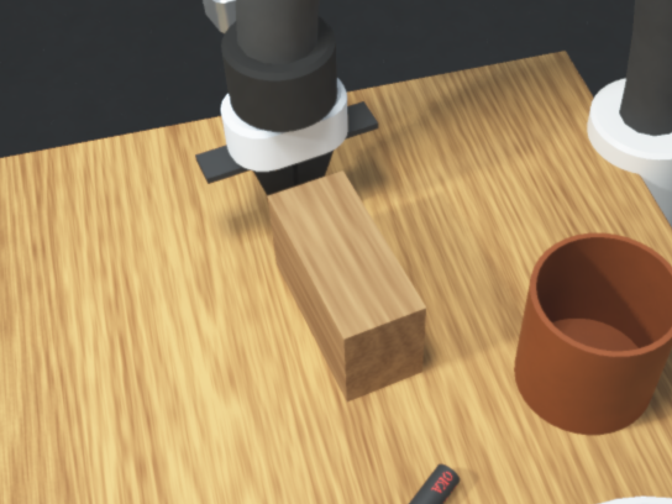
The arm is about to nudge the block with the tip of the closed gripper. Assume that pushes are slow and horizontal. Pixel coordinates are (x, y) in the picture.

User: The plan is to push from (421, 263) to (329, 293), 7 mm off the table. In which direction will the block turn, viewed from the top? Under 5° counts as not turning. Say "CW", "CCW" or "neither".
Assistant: CCW
